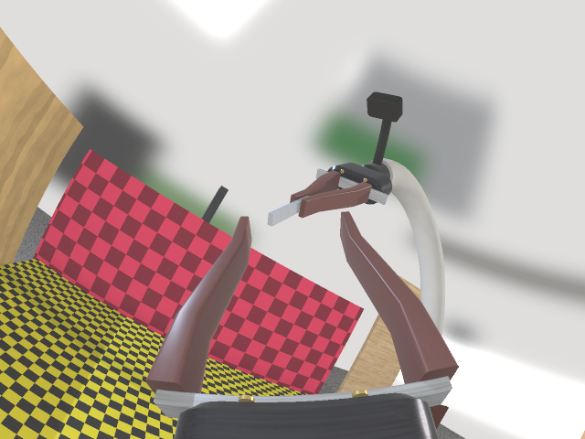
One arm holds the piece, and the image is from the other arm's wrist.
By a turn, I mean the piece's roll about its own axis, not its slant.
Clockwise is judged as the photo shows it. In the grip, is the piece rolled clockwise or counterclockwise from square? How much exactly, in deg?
Counterclockwise, 5°
